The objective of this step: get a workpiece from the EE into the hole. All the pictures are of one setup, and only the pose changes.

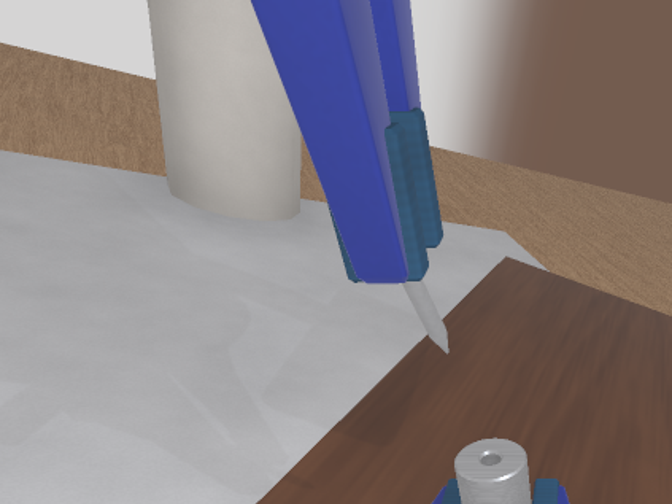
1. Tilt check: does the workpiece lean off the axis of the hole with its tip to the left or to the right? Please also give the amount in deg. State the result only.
12° right
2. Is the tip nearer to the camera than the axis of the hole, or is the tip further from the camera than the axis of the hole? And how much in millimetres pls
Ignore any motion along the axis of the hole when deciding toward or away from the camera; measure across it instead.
0.3 mm nearer
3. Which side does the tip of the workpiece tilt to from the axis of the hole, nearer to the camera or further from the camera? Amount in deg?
16° further
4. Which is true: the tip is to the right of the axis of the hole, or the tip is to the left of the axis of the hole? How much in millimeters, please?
4.3 mm left
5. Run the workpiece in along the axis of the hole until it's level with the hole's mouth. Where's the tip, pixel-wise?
x=467, y=462

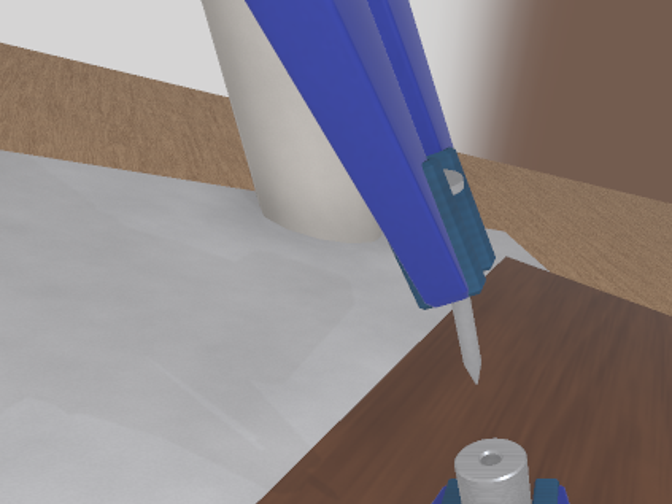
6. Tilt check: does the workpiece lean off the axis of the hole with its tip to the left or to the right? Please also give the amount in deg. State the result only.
2° right
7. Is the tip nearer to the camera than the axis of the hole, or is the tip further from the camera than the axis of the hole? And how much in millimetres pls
1.1 mm nearer
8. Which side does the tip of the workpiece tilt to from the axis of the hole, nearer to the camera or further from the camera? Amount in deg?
9° further
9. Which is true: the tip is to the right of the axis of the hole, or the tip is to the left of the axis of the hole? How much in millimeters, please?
0.5 mm left
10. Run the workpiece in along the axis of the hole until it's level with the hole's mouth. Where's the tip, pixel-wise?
x=488, y=461

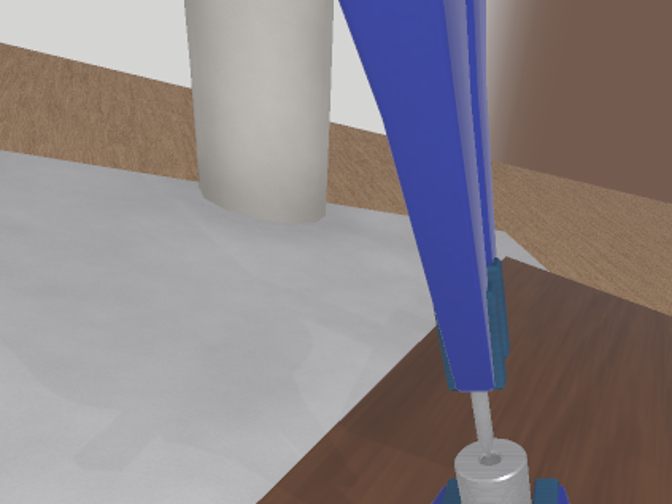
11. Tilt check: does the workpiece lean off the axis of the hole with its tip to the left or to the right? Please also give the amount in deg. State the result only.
0°
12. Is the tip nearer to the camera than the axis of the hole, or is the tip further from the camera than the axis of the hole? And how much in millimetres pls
0.0 mm
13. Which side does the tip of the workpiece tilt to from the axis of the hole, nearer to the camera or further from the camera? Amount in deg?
0°
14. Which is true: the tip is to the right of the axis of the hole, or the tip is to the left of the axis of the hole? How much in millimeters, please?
0.3 mm left
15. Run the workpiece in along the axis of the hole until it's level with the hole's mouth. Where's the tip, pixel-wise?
x=488, y=458

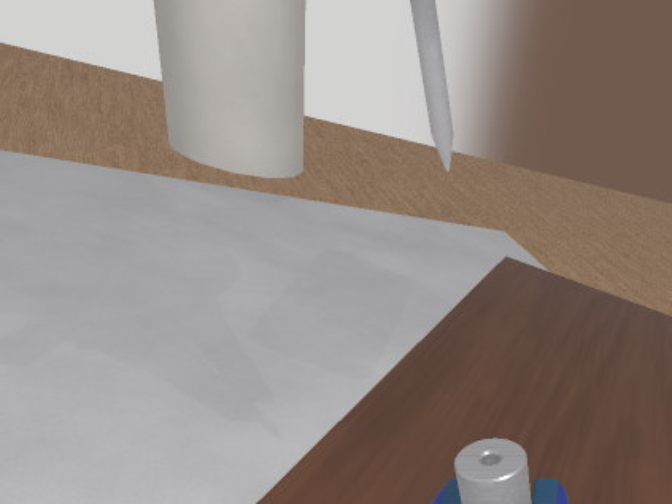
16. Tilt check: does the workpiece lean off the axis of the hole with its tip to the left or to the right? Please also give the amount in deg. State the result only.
0°
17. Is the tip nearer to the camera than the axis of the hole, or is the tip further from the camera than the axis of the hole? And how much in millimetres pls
0.0 mm
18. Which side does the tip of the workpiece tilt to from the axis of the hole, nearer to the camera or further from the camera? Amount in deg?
0°
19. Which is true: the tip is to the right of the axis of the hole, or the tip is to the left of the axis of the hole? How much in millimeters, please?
0.0 mm
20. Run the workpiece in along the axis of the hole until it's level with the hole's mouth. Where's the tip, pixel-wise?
x=490, y=457

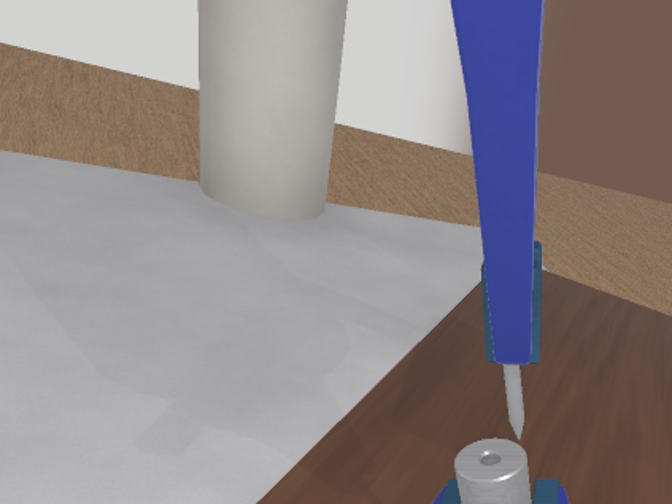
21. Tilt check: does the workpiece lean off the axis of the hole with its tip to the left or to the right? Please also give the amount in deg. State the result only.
0°
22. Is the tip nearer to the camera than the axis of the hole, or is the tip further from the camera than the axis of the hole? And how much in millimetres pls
3.3 mm further
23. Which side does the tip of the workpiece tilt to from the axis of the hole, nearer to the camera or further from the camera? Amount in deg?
4° nearer
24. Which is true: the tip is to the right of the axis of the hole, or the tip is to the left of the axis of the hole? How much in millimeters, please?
5.7 mm right
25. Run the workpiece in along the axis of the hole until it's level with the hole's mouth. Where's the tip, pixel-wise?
x=519, y=444

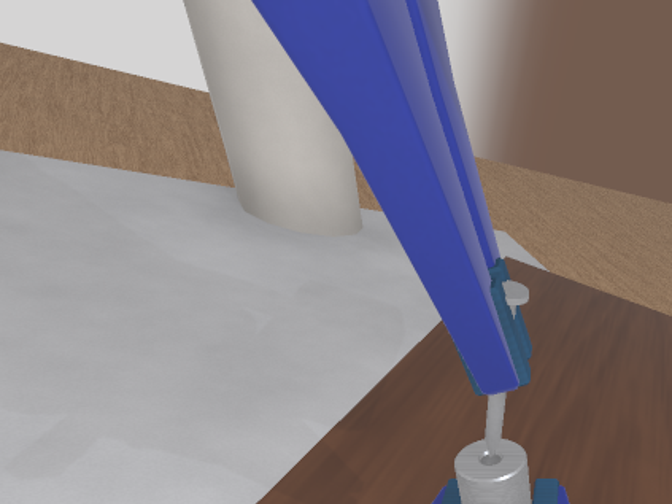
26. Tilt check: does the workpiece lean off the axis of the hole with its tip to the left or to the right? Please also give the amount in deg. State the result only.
11° left
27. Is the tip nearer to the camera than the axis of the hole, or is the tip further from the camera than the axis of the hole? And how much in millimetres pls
1.6 mm nearer
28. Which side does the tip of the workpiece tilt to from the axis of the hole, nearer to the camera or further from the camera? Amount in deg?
5° further
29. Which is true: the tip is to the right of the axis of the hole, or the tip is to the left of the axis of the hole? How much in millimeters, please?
0.1 mm right
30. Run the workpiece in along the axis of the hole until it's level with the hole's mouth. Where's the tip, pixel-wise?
x=491, y=463

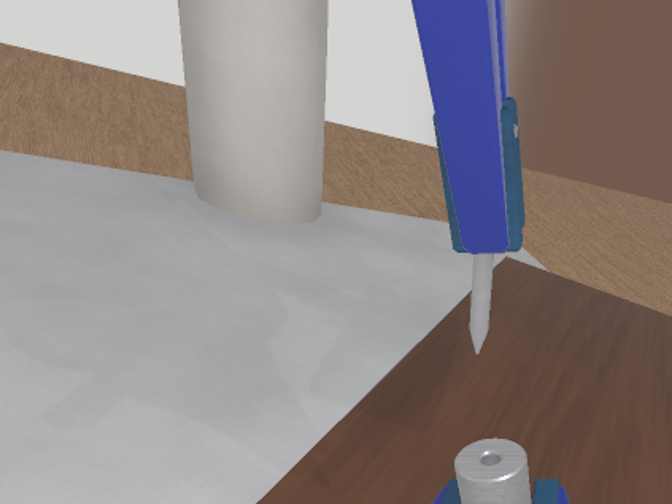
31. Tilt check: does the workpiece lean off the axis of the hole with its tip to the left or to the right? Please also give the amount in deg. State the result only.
11° left
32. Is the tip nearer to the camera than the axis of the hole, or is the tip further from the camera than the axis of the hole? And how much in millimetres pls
1.9 mm nearer
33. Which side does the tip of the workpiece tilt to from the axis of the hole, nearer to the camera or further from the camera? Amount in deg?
3° further
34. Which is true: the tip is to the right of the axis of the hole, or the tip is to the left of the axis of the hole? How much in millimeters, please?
0.3 mm right
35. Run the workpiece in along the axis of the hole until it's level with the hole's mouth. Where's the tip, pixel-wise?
x=493, y=463

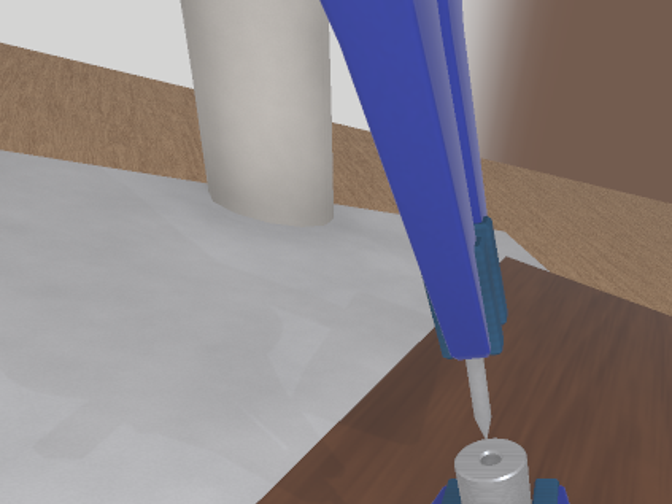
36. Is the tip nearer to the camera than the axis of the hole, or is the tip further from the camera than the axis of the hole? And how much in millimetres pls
2.7 mm nearer
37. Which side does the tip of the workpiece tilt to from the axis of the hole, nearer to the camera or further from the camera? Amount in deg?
2° nearer
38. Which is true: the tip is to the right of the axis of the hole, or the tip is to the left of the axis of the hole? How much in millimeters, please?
0.2 mm left
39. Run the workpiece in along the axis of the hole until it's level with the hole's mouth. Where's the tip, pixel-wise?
x=490, y=467
